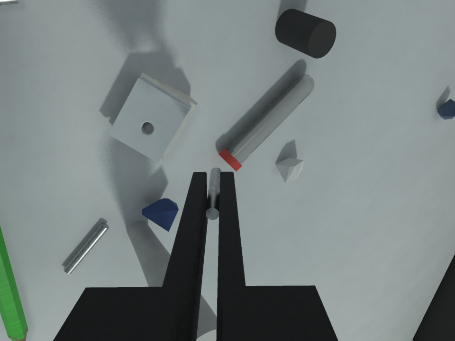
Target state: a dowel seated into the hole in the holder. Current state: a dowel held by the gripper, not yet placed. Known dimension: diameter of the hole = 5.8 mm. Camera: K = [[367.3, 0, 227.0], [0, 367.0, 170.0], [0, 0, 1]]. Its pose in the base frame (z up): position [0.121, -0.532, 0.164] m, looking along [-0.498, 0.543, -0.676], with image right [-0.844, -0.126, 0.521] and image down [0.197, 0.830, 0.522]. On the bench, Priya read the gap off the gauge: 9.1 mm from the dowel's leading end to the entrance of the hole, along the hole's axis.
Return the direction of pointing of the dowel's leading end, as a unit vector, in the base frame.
[-0.55, 0.13, -0.83]
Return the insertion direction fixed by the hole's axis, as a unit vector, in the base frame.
[-0.52, 0.30, -0.80]
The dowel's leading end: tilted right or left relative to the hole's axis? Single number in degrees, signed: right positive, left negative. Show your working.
Leading end at x=216, y=172
30 mm back along its center line: x=213, y=206
If it were straight, that would be at x=214, y=194
The difference has a component of 2.1 px left
At about 2.64 px/mm, that's 2.1 / 2.64 = 0.8 mm
Its back end leans asin(0.8 / 30) = 2° that way, so its leading end points right
=> 2
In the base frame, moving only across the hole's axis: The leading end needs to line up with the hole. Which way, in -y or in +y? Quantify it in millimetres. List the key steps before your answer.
Move right ≈ -32.0 mm, along [-0.85, -0.12, 0.51]
Move down in the image ≈ -18.8 mm, along [0.05, 0.95, 0.32]
y: -32.0 × -0.12 + -18.8 × 0.95 = -14.0 mm
=> 14.0 mm -y
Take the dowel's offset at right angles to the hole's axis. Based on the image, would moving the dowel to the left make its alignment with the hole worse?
No
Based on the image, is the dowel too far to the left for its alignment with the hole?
No
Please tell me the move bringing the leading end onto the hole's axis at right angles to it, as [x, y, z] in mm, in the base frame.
[26.3, -13.9, -22.3]
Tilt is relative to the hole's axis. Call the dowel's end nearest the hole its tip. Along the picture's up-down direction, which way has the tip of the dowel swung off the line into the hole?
Upward
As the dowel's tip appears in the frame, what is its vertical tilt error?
Tip tilted up
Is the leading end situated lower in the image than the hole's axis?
Yes
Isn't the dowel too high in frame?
No
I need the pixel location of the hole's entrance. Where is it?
x=147, y=128
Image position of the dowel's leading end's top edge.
x=216, y=167
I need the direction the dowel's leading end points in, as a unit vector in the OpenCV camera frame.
[0.01, -0.43, 0.90]
